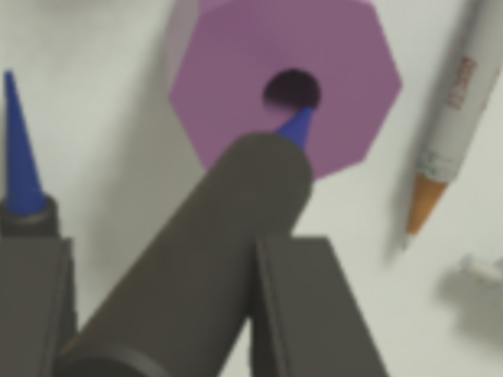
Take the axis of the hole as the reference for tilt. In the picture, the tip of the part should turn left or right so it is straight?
left

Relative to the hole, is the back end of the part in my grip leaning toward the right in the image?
No

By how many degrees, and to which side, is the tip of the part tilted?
16° to the right

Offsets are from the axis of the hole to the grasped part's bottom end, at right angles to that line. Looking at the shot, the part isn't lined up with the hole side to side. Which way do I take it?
Left

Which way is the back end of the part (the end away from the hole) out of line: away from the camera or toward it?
Toward it
